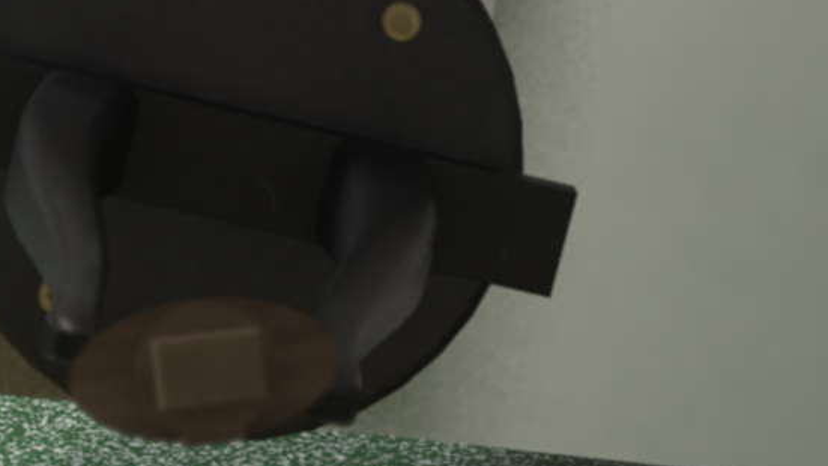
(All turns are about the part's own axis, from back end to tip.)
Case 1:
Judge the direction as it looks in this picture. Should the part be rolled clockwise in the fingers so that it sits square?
Yes
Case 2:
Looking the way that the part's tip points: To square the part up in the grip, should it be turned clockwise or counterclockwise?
Counterclockwise
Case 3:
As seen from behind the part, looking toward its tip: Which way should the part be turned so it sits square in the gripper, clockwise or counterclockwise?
Counterclockwise
